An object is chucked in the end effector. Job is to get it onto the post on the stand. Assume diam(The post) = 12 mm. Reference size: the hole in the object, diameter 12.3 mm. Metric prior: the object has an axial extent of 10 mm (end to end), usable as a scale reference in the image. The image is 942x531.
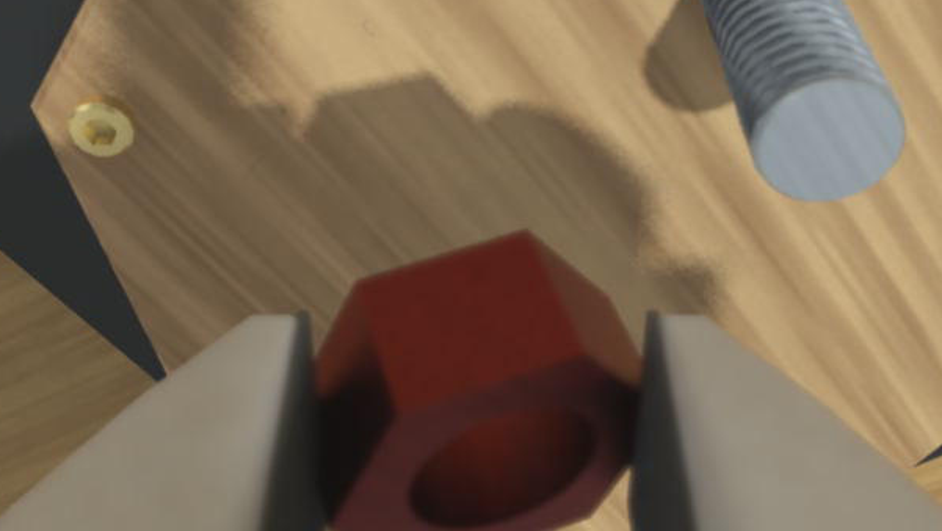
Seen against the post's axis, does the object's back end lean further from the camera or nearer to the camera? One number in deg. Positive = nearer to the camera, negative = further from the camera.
-13
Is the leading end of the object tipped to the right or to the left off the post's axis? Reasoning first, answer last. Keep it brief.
Leading end at [454, 342]
10 mm back along its center line: [503, 468]
If it were straight, that would be at [452, 461]
The difference has a component of 44.0 px to the right
At about 16.21 px/mm, that's 44.0 / 16.21 = 2.7 mm
Its back end leans asin(2.7 / 10) = 16° that way, so its leading end points to the left
=> left
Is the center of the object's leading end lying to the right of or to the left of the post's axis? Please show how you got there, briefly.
Leading end at [454, 342], post at [830, 145]
Gap along the axis ≈ 16.1 mm
Pushed straight on, it lands at [458, 196]
Its miss has a component of 375.2 px to the left
Scale that way ≈ 13.0 px/mm
Offset = 375.2 / 13.0 = 28.9 mm
=> left
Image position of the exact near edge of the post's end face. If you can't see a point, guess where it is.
[825, 83]
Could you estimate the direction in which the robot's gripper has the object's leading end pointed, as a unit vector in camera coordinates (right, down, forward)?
[-0.31, -0.63, 0.71]
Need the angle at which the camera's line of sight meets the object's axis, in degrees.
55
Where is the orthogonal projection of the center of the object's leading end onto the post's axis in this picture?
[891, 287]
